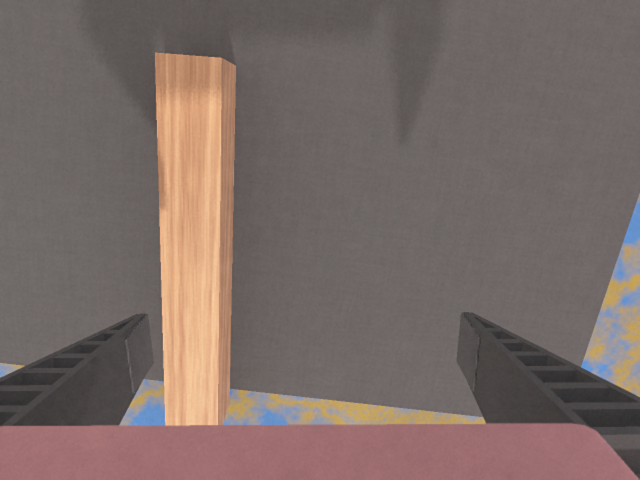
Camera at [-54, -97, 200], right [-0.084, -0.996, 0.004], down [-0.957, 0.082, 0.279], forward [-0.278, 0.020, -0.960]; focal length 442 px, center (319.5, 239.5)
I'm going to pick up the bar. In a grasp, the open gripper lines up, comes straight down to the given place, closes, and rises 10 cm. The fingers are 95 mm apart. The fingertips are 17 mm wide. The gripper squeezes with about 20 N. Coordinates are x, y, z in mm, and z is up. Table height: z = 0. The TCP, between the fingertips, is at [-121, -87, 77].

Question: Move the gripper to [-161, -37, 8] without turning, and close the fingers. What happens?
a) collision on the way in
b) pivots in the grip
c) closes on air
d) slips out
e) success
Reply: e

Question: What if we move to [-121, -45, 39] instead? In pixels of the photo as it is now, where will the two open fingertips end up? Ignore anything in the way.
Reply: [79, 299] and [320, 298]

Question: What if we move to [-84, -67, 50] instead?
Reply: [100, 208] and [374, 207]

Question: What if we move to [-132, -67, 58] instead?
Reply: [121, 344] and [386, 343]

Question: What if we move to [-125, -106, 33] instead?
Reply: [237, 291] and [470, 290]
